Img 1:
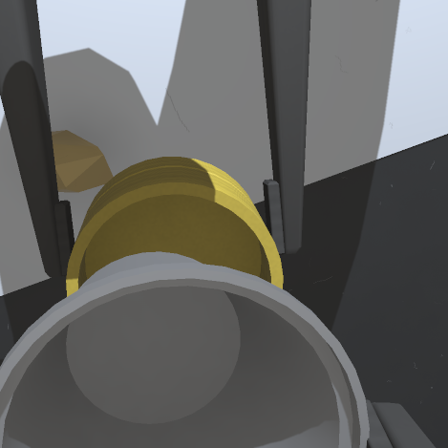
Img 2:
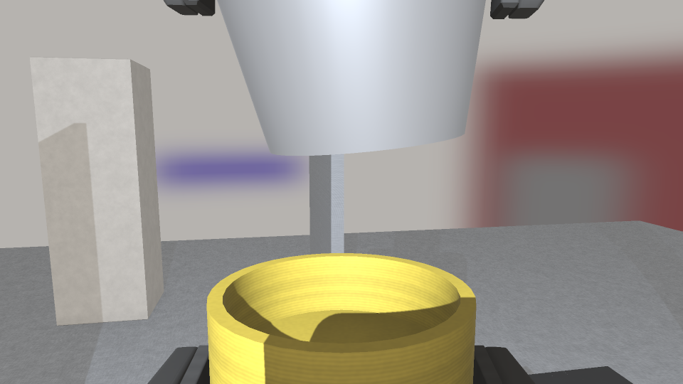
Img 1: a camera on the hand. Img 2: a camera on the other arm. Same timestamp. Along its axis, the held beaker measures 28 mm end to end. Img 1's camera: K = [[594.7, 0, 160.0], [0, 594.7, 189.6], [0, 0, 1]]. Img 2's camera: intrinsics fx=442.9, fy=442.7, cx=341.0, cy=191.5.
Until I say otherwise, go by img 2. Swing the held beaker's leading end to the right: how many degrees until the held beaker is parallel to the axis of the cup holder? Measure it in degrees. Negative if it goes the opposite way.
-6

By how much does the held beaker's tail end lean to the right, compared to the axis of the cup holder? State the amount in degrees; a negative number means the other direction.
-6

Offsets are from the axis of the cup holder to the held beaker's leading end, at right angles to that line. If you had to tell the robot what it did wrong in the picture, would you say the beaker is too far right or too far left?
I'd say it's too far right.

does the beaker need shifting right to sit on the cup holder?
no

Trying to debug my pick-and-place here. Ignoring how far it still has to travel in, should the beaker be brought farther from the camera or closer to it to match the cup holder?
Farther

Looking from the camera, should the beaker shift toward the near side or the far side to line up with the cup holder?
Far side

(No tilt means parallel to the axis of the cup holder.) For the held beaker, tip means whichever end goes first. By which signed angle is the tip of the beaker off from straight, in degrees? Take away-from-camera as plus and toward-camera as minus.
+4°

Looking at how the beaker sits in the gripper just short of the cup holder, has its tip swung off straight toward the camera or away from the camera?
Its tip has swung 4° away from the camera.

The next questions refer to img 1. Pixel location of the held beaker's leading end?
(153, 341)

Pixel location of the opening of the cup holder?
(174, 287)

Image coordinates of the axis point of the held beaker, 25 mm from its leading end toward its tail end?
(174, 440)

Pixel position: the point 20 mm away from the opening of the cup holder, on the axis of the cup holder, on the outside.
(178, 340)

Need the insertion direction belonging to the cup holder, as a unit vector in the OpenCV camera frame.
[0.00, -0.26, 0.97]

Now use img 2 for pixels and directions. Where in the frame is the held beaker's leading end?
(365, 140)

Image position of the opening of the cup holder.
(341, 288)

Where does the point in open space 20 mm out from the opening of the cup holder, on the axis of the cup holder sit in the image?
(341, 163)

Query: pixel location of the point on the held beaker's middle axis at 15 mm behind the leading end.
(356, 34)

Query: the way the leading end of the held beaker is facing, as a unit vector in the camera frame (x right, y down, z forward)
[0.10, 0.97, 0.20]

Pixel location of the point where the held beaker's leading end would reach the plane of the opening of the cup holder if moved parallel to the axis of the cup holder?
(364, 293)

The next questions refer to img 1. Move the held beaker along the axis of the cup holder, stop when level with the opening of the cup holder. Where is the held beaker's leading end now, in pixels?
(154, 278)

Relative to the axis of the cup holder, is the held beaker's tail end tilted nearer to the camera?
yes

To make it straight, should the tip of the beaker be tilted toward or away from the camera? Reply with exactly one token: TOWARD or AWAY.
TOWARD

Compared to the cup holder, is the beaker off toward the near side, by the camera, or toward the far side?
Toward the near side, 1.9 mm.

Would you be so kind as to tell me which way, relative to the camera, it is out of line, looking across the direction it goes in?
Toward the camera

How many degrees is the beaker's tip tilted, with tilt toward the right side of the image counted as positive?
-6°

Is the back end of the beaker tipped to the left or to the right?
right
